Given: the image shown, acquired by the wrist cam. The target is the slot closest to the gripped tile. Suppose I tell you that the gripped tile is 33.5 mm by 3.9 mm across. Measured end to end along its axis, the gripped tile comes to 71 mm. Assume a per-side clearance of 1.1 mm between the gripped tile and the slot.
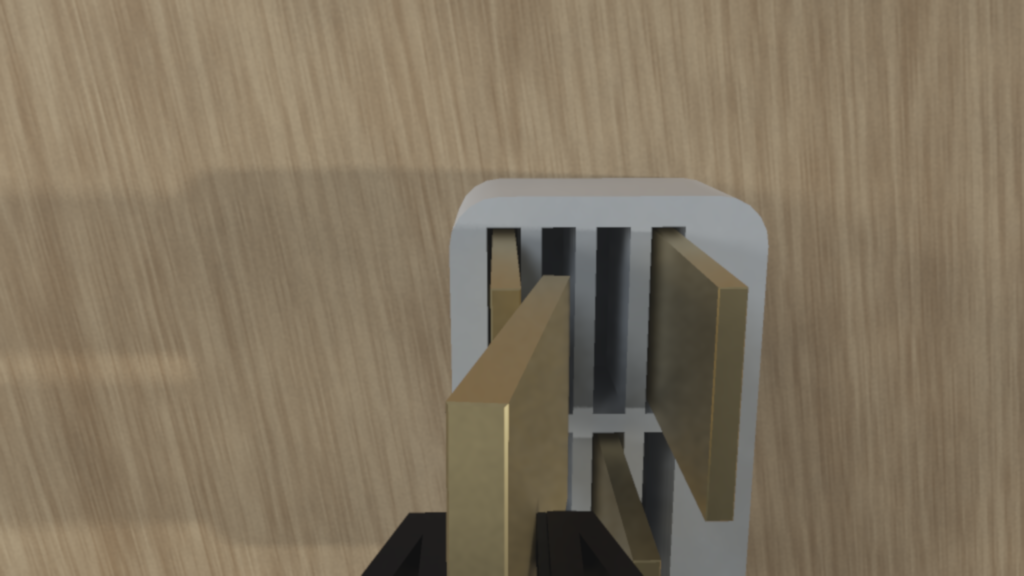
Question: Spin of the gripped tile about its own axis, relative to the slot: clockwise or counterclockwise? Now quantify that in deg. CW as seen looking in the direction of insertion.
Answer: 0.0°
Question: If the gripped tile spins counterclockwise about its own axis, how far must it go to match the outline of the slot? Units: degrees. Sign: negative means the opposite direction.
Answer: 0.0
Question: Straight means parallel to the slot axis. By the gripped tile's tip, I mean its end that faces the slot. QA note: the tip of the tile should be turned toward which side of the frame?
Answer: Left
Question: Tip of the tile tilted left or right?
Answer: Right
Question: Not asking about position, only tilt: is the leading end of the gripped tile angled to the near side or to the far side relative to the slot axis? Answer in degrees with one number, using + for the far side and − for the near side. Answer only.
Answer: 7.6
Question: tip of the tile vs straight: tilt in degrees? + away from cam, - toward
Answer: +7.6°
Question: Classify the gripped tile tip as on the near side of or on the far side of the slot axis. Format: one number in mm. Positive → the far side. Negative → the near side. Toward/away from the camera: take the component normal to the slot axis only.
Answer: 0.7
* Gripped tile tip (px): (555, 387)
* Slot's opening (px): (557, 323)
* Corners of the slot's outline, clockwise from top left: (541, 227), (576, 227), (573, 414), (540, 414)
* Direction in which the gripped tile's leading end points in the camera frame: [0.12, -0.13, 0.98]
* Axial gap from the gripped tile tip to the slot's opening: 30.7 mm
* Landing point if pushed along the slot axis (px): (544, 330)
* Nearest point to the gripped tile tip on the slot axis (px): (572, 379)
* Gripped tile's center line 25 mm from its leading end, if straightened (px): (569, 460)
